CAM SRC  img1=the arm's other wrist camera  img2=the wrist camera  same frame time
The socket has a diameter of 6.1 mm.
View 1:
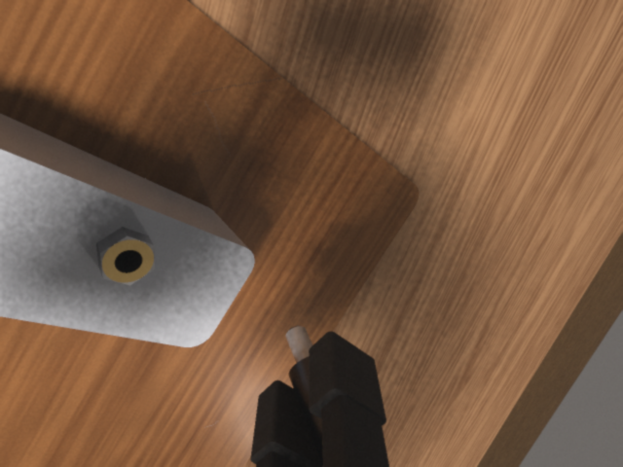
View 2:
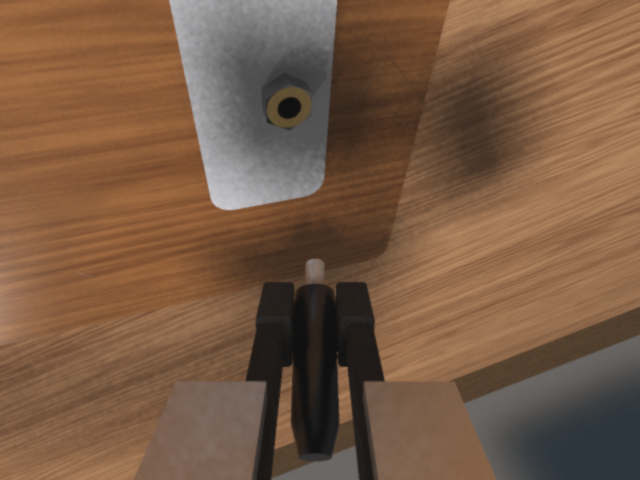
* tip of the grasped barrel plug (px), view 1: (294, 330)
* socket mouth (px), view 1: (128, 261)
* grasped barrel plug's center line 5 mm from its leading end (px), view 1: (301, 346)
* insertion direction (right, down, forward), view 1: [-0.53, -0.44, 0.72]
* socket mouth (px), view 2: (289, 108)
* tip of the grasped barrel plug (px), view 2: (315, 262)
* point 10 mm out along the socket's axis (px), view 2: (300, 132)
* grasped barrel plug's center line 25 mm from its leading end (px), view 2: (315, 341)
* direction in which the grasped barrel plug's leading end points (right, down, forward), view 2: [0.00, -0.78, 0.62]
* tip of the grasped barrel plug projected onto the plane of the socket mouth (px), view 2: (298, 217)
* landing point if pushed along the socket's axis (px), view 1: (262, 292)

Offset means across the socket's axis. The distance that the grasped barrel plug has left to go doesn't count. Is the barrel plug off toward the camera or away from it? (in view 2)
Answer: away

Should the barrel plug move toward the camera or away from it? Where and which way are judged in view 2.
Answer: toward

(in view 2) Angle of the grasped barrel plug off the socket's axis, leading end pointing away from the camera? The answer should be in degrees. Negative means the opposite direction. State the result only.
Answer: 4.5

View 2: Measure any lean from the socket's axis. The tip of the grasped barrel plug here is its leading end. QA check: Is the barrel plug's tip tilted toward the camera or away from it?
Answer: The tip is tilted 4.5° away from the camera.

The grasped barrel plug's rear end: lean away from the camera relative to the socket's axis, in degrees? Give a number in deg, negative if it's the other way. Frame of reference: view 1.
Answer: 9.3

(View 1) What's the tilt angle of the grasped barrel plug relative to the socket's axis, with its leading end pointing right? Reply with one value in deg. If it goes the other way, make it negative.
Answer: 14.1

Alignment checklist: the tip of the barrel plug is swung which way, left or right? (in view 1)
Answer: right
